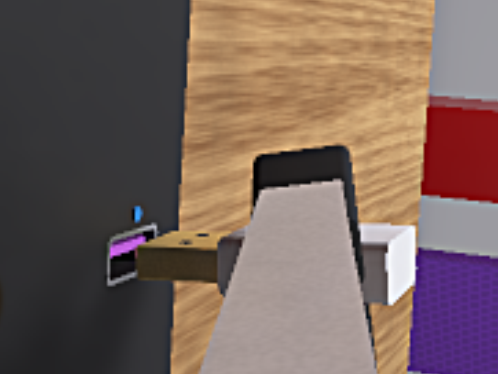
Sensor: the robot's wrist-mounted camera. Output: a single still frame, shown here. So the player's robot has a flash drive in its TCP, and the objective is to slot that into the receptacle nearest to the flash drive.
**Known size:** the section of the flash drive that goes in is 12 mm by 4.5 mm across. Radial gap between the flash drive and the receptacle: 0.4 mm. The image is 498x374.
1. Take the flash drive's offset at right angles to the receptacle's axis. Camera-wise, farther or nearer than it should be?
Farther
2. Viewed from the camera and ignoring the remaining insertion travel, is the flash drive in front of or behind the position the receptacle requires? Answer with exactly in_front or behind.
behind
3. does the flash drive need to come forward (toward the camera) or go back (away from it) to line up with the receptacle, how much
forward, 2 mm
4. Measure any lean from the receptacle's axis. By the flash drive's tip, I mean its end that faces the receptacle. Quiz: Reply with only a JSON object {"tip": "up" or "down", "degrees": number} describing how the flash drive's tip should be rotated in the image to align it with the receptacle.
{"tip": "up", "degrees": 5}
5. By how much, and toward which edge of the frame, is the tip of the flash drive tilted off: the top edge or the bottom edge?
5° toward the bottom edge
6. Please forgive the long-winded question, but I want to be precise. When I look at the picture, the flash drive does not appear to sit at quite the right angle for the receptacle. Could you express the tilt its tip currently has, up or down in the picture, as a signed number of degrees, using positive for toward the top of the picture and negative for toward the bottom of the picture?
-5°
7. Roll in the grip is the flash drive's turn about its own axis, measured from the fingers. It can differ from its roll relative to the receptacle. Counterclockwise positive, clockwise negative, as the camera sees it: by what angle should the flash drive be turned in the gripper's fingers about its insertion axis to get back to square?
24°
